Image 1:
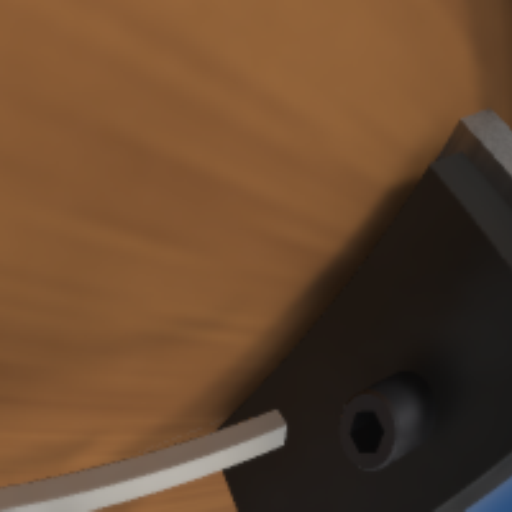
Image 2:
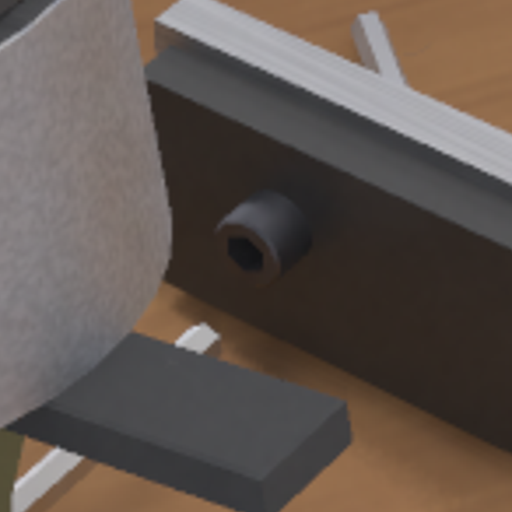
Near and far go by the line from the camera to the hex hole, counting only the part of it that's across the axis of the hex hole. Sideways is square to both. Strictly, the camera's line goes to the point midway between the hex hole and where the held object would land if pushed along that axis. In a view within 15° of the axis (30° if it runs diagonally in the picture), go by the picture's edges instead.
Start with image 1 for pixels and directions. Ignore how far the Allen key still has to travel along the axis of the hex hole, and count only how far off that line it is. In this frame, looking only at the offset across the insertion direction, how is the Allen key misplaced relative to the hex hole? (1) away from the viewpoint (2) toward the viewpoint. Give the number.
1

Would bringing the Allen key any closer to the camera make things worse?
No

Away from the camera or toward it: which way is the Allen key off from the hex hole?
away

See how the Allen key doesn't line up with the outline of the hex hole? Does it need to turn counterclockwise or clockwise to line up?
clockwise

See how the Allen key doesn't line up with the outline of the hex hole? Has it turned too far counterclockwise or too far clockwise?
counterclockwise

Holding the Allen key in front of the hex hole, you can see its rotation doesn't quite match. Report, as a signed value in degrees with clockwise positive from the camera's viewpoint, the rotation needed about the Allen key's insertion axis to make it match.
+11 degrees

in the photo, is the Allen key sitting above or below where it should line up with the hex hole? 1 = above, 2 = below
1

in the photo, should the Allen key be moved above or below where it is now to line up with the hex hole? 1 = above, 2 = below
2

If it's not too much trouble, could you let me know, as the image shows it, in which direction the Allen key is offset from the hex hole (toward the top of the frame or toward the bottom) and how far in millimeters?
Toward the top of the frame, 5.1 mm
